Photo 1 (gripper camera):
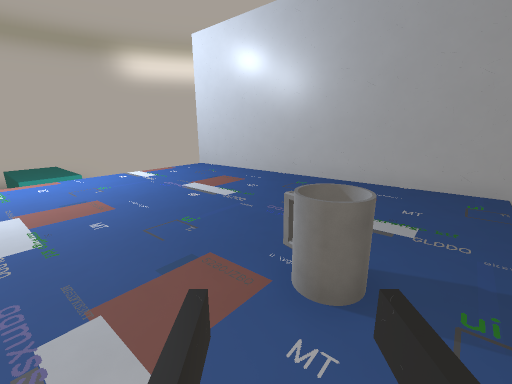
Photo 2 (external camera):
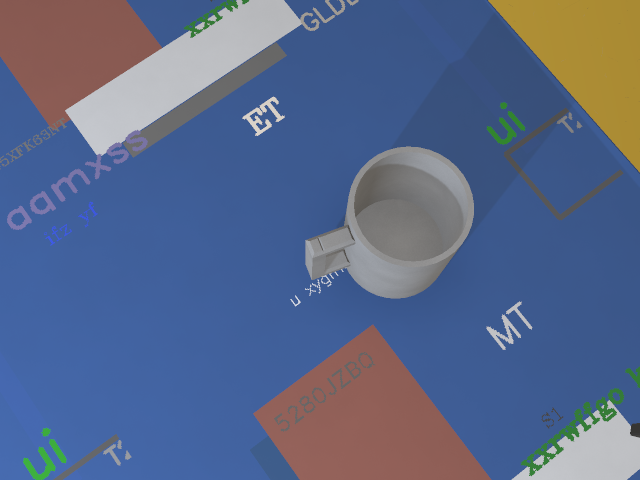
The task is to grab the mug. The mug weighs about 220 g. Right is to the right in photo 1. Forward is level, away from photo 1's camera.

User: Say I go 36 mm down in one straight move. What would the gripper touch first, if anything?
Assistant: Nothing
